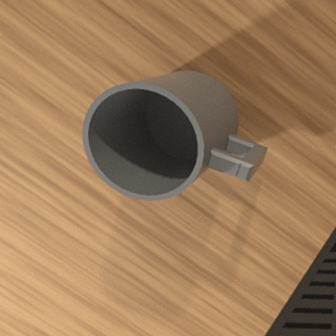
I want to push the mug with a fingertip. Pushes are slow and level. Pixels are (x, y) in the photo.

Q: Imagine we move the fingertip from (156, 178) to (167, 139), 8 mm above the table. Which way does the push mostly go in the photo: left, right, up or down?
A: up

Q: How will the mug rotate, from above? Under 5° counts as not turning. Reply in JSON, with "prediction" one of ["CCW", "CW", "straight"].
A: {"prediction": "CW"}
